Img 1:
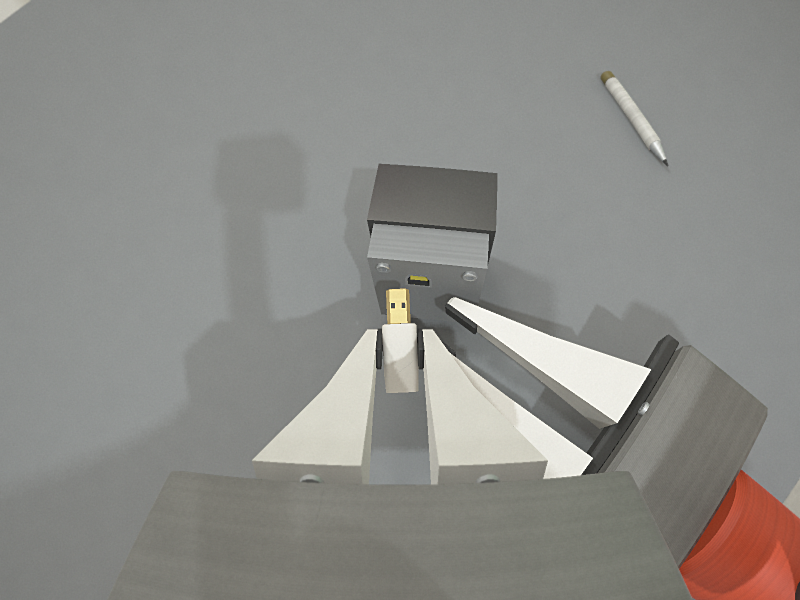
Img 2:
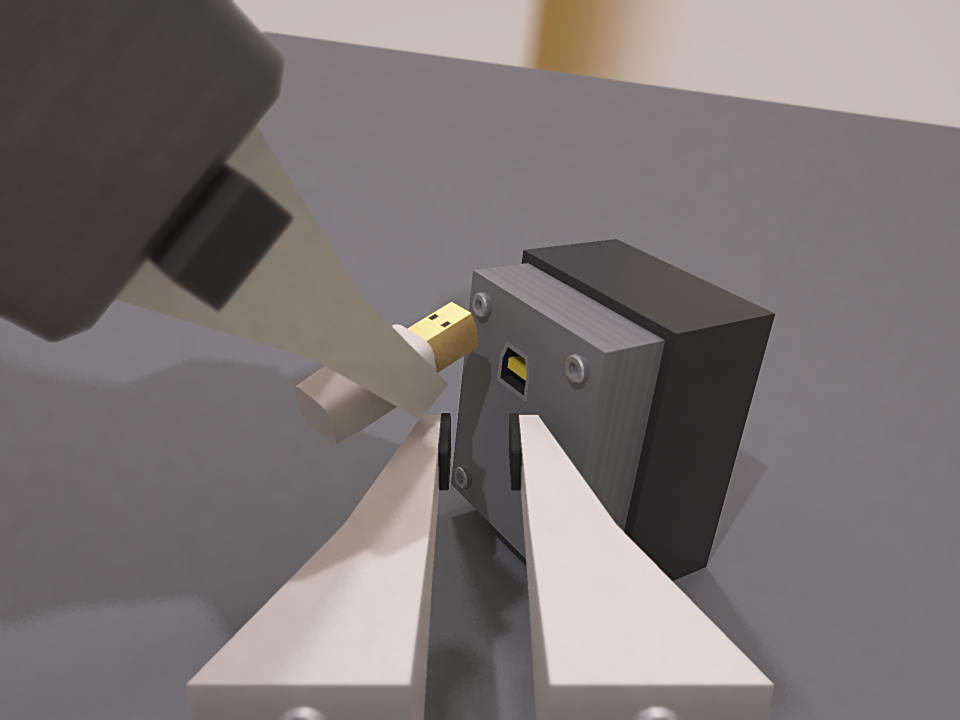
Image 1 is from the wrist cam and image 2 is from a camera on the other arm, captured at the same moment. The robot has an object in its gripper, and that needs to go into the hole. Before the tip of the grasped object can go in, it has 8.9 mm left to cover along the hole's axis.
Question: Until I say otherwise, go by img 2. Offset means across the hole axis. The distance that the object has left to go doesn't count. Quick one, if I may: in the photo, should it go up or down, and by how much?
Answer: Down, 11 mm

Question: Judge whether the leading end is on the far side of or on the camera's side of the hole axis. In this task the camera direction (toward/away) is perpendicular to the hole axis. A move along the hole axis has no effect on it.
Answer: Far side

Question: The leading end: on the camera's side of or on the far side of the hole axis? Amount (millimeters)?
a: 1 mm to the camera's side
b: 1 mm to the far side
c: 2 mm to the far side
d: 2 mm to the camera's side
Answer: b

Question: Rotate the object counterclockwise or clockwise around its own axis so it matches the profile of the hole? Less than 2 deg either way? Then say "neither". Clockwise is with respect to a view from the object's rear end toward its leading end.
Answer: Counterclockwise

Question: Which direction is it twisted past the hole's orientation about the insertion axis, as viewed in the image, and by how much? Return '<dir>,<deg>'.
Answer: clockwise,4

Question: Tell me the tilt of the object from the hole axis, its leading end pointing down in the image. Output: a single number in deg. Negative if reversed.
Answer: -20

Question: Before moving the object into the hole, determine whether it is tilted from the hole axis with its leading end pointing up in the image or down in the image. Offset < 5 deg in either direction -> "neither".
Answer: Up
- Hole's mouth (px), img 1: [418, 280]
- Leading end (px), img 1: [397, 290]
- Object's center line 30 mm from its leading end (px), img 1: [401, 376]
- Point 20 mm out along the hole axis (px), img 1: [411, 330]
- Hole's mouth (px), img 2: [514, 369]
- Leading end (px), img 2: [464, 322]
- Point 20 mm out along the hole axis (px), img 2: [426, 388]
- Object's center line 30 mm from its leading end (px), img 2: [338, 400]
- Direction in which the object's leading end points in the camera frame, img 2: [0.73, -0.48, 0.49]
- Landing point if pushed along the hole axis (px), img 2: [501, 316]
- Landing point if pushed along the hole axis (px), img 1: [400, 267]

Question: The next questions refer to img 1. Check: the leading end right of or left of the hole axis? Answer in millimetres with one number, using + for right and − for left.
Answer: -7

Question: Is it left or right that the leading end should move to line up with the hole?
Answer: Right
